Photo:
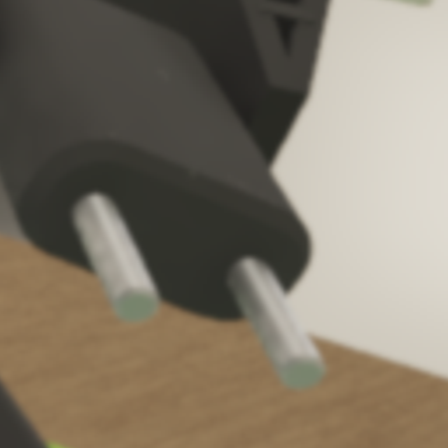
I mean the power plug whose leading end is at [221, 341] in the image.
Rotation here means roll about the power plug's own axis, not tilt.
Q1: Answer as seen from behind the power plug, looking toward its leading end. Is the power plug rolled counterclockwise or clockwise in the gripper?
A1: counterclockwise

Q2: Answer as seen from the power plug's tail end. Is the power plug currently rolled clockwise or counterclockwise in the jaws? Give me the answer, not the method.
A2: counterclockwise

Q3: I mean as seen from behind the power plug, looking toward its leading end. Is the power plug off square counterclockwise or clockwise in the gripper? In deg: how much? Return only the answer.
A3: counterclockwise, 12 degrees
